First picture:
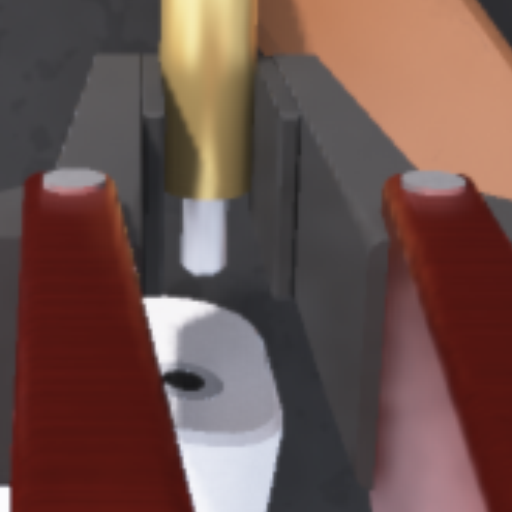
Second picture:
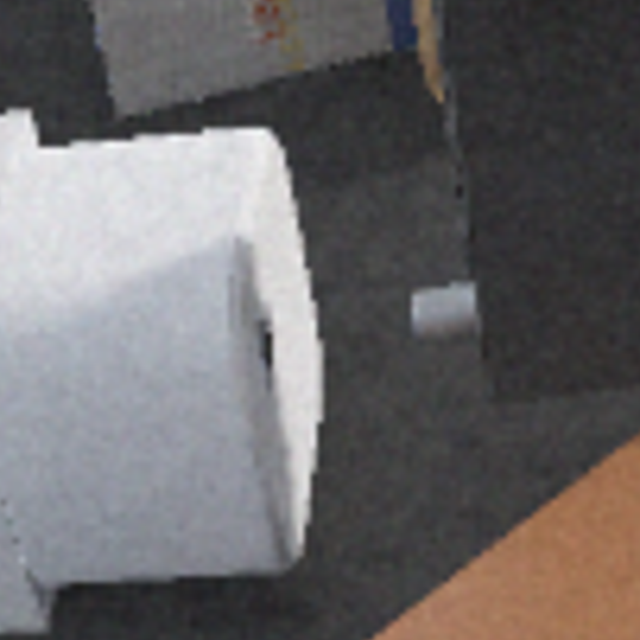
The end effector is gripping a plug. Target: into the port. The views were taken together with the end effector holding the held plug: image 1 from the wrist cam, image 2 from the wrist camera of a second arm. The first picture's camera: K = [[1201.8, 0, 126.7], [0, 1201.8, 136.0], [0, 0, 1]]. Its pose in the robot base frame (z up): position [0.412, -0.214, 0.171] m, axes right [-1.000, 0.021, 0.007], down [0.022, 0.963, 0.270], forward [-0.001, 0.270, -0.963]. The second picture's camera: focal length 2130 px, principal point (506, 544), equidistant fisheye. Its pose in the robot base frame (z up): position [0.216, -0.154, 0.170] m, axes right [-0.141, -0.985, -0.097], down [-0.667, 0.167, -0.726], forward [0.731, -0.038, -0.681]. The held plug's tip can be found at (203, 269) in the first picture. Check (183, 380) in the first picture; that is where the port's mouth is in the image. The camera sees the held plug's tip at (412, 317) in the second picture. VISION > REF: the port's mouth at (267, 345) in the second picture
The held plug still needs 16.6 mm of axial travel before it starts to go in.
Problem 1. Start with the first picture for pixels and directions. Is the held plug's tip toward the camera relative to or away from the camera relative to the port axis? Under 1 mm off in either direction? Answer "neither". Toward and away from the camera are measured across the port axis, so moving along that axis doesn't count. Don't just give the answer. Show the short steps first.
The first picture: tip at (203, 269), port at (183, 380)
The second picture: tip at (412, 317), port at (267, 345)
Let g be the gap along the axis, d the offset away from the first picture's camera, and s the offset to the right in the first picture
s ≈ 0.2 mm
In the first picture it looks 13.9 mm out along the axis: 0.9 g + 0.44 d = 13.9
In the second picture it looks -1.8 mm across the axis (down is positive): 0.87 d + 0.5 s = -1.8
Solving: g = 16.5 mm, d = -2.2 mm
Answer: toward
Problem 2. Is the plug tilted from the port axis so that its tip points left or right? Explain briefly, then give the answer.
Tip at (203, 269)
30 mm back along its center line: (208, 32)
If it were straight, that would be at (243, 35)
The difference has a component of 34.5 px left
At about 8.47 px/mm, that's 34.5 / 8.47 = 4.1 mm
Its back end leans asin(4.1 / 30) = 8° that way, so its tip points right
Answer: right
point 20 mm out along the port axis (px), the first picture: (207, 237)
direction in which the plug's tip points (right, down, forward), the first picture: [0.00, 0.96, 0.27]
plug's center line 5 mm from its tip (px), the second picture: (457, 310)
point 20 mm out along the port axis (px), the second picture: (445, 332)
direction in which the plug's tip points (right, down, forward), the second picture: [-0.99, 0.15, -0.02]
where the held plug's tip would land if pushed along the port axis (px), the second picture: (263, 328)
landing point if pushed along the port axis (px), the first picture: (183, 388)
